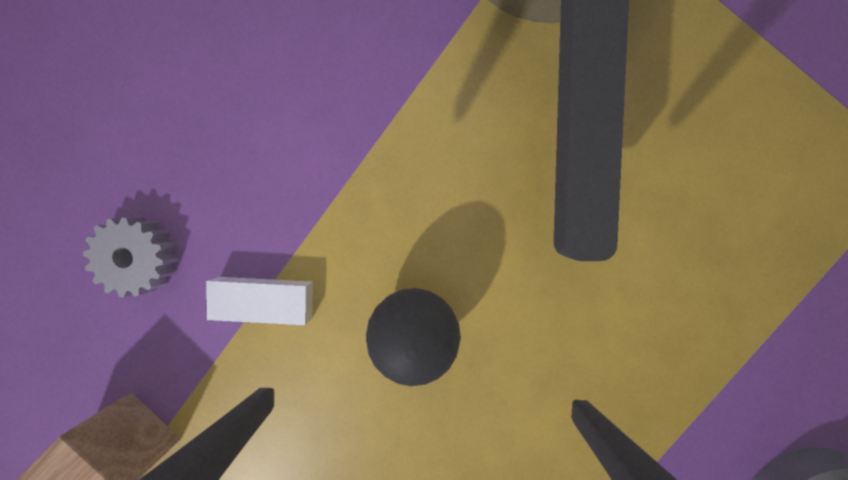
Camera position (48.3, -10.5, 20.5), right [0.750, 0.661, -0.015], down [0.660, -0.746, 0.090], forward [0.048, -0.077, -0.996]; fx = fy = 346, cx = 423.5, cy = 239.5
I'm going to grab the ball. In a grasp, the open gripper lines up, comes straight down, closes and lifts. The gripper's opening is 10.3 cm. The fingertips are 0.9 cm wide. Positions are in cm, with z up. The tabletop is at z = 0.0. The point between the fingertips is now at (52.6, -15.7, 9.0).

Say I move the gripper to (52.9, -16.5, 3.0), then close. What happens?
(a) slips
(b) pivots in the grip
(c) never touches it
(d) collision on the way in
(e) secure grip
e
